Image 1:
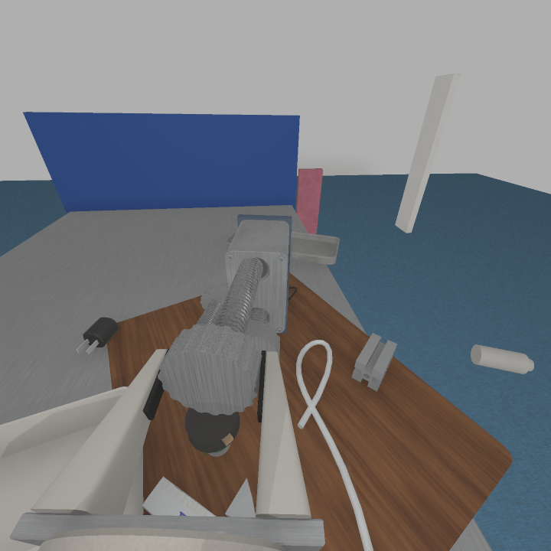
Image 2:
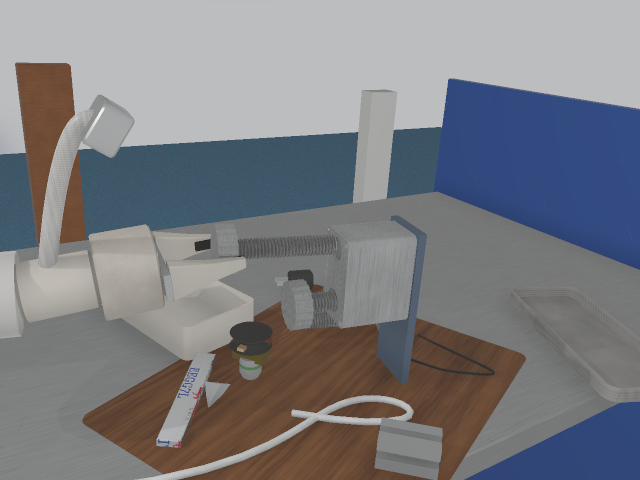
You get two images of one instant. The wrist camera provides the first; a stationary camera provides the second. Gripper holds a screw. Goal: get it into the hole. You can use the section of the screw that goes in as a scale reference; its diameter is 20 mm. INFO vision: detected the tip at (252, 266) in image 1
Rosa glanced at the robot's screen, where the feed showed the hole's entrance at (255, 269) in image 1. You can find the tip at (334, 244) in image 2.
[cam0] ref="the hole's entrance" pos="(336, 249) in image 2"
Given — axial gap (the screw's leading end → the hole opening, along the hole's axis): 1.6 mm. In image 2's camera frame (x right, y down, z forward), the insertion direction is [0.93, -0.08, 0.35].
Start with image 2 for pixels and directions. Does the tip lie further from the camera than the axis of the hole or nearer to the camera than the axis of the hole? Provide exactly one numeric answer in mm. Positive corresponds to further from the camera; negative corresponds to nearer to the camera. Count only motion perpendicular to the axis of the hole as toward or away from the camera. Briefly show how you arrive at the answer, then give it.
Image 2: tip at (334, 244), hole at (336, 249)
Image 1: tip at (252, 266), hole at (255, 269)
Let g be the gap along the axis, d the offset away from image 2's camera, and s the offset downward in image 2
s ≈ -5.2 mm
In image 2 it looks 1.7 mm out along the axis: 0.93 g + 0.38 d = 1.7
In image 1 it looks -3.5 mm across the axis (right is positive): -0.8 d + 0.59 s = -3.5
Solving: g = 1.6 mm, d = 0.5 mm
Final answer: +0.5

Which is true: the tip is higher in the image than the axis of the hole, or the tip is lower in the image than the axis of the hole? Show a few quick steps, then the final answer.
Tip at (334, 244), hole at (336, 249)
Gap along the axis ≈ 1.6 mm
Pushed straight in, it lands at (335, 244)
Its miss has a component of 5.4 px toward the top of the picture
Scale that way ≈ 1.04 px/mm
Offset = 5.4 / 1.04 = 5.2 mm
Final answer: Higher

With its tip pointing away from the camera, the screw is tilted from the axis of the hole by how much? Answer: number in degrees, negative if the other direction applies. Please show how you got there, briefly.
If it were straight, the screw would be seen about 68° from end-on
It's seen about 70° from end-on
Its back end leans 70 - 68 = 2° further from the camera, so its tip points nearer to the camera
Final answer: -2

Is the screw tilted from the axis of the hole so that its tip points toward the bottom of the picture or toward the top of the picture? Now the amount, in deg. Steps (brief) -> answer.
Tip at (334, 244)
50 mm back along its center line: (283, 246)
If it were straight, that would be at (284, 248)
The difference has a component of 1.8 px toward the top of the picture
At about 1.07 px/mm, that's 1.8 / 1.07 = 1.7 mm
Its back end leans asin(1.7 / 50) = 2° that way, so its tip points toward the bottom of the picture
Final answer: Down, 2 degrees
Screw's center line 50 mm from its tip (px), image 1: (238, 302)
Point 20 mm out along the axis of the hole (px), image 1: (252, 283)
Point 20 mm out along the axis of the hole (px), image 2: (316, 251)
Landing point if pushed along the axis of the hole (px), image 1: (252, 265)

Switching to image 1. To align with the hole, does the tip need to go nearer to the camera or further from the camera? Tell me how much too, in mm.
Further, 3.8 mm

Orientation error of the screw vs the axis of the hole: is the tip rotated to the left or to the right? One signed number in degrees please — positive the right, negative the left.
+3

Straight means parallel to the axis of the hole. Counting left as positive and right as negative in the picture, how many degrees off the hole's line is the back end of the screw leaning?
3°
